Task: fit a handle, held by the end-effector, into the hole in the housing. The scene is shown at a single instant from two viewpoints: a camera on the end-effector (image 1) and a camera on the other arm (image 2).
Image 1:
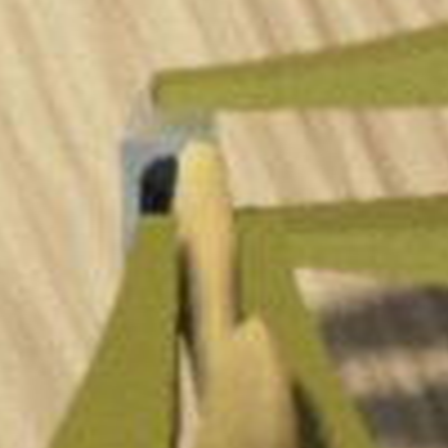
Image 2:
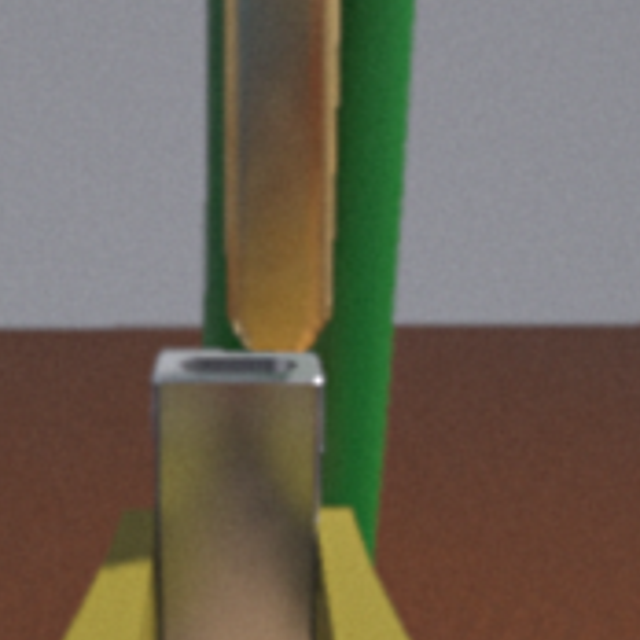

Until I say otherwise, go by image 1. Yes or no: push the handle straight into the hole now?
No. Twist the handle 9 degrees counterclockwise, as seen from its tail end. Move the handle 4 mm left and 4 mm down in the image. Then slide it straight in.
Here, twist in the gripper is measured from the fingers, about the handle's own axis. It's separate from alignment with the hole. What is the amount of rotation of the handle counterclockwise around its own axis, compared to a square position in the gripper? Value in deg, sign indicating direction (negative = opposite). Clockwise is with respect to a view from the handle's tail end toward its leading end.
-9
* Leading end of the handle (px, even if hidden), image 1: (198, 177)
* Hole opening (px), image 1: (169, 205)
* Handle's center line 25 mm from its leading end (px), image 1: (202, 226)
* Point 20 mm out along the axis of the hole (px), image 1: (167, 244)
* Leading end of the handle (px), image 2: (277, 348)
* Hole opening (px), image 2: (237, 364)
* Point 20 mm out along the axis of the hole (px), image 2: (238, 186)
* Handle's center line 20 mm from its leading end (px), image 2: (280, 163)
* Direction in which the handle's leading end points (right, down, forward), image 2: [-0.01, 0.94, 0.34]
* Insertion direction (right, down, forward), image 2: [-0.01, 0.95, 0.32]
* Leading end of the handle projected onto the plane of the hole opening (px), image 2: (277, 373)
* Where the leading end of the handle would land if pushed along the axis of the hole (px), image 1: (197, 172)
